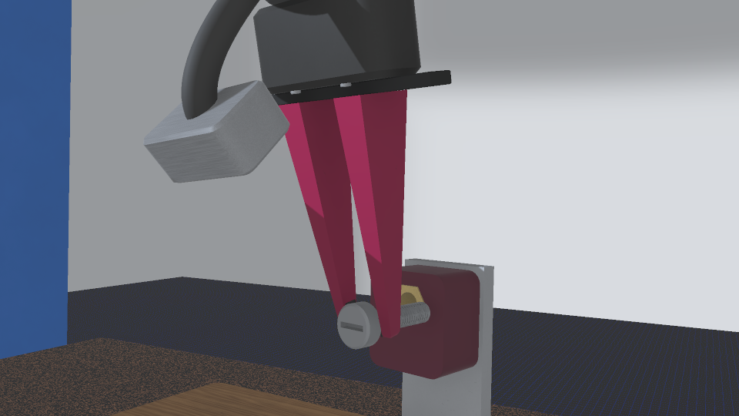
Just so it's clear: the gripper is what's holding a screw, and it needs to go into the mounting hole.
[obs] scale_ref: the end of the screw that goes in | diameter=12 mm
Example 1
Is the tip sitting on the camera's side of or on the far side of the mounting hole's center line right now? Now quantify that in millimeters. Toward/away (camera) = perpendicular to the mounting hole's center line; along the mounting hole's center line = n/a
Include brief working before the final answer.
Tip at (422,311), mounting hole at (408,303)
Gap along the axis ≈ 3.8 mm
Pushed straight in, it lands at (426,311)
Its miss has a component of 16.8 px towards the camera
Scale that way ≈ 1.35 px/mm
Offset = 16.8 / 1.35 = 12.4 mm
So: 12.4 mm to the camera's side
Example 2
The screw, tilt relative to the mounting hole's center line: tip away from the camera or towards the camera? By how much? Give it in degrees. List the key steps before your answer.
Tip at (422,311)
50 mm back along its center line: (361,324)
If it were straight, that would be at (362,323)
The difference has a component of 0.6 px away from the camera
At about 1.42 px/mm, that's 0.6 / 1.42 = 0.4 mm
Its rear end leans asin(0.4 / 50) = 0° that way
So: 0°
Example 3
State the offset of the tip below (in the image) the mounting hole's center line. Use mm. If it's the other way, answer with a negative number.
6.3
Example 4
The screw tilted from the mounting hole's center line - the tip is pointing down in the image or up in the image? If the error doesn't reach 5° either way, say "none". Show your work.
Tip at (422,311)
50 mm back along its center line: (361,324)
If it were straight, that would be at (362,323)
The difference has a component of 1.0 px down in the image
At about 2.0 px/mm, that's 1.0 / 2.0 = 0.5 mm
Its rear end leans asin(0.5 / 50) = 1° that way, so its tip points up in the image
So: none
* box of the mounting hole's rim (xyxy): [399, 292, 416, 314]
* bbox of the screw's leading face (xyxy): [414, 301, 430, 322]
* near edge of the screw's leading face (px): (430,310)
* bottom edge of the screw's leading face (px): (424,322)
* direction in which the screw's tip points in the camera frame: [0.68, -0.01, 0.74]
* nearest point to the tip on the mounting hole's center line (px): (403,304)
